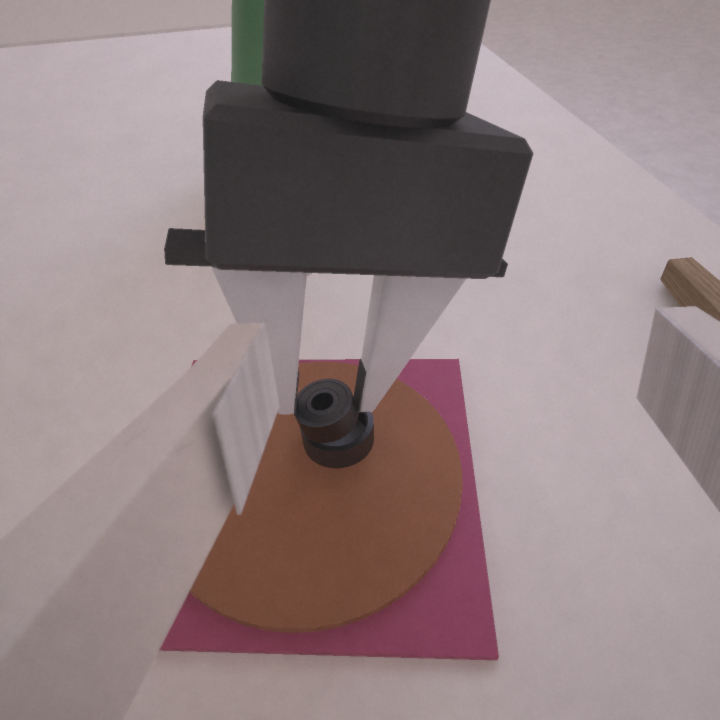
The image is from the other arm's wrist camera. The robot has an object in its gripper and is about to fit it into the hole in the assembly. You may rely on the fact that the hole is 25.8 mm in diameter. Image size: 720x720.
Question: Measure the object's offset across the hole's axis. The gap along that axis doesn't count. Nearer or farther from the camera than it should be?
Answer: nearer
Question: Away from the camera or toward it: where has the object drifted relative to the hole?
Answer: Toward it
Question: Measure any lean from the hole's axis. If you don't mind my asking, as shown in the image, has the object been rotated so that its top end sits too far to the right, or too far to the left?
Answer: Its top end sits 9° too far to the left.
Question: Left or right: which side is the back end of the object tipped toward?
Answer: Left
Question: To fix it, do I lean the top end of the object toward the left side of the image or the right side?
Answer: Right side
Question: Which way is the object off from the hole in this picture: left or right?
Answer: left
